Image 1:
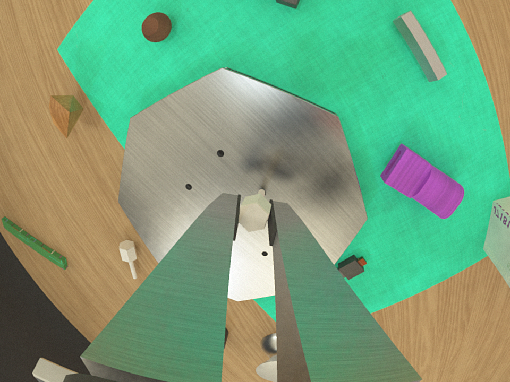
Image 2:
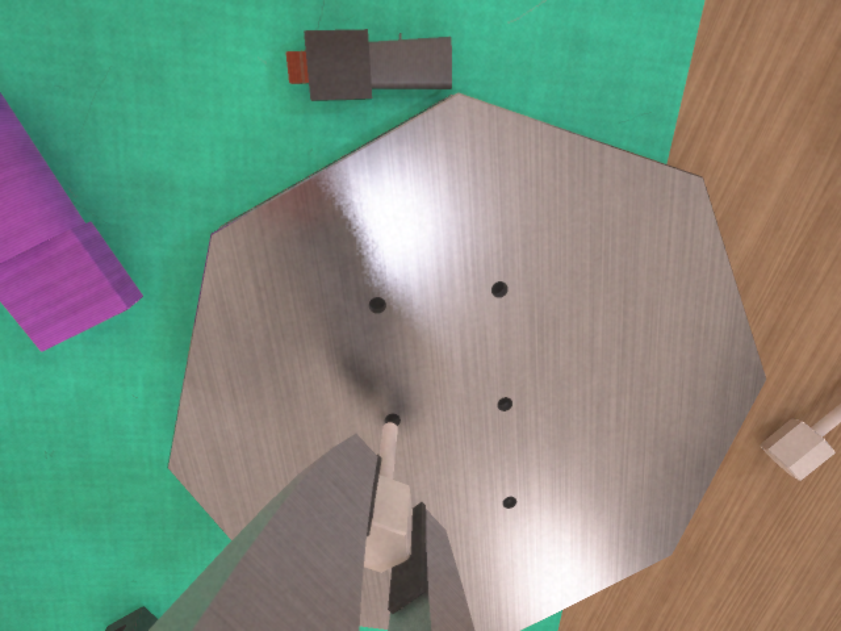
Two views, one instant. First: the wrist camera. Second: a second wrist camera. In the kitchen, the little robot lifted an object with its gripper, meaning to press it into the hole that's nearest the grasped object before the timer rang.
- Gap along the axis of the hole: 2.4 mm
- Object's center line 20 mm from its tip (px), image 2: [384, 477]
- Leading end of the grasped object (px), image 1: [261, 192]
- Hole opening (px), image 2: [392, 420]
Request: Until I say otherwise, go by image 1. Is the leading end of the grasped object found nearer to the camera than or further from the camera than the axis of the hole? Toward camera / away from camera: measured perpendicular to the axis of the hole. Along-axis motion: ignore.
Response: Nearer
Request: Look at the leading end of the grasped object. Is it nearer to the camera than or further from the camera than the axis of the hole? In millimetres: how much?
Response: Nearer, 1.4 mm
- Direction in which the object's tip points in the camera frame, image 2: [0.02, -0.45, 0.89]
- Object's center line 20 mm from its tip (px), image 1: [258, 202]
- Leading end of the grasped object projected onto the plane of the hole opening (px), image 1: [262, 190]
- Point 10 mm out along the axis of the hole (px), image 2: [395, 439]
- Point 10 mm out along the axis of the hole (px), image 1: [260, 200]
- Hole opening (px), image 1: [262, 192]
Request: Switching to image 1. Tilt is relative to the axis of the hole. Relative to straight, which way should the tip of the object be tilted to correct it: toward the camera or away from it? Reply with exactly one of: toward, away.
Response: toward
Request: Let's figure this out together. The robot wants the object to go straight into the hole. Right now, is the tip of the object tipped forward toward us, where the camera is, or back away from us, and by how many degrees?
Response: Back away from us, 10 degrees.
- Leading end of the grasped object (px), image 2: [390, 428]
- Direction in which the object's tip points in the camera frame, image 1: [0.13, -0.27, 0.95]
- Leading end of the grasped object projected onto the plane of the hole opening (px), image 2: [389, 424]
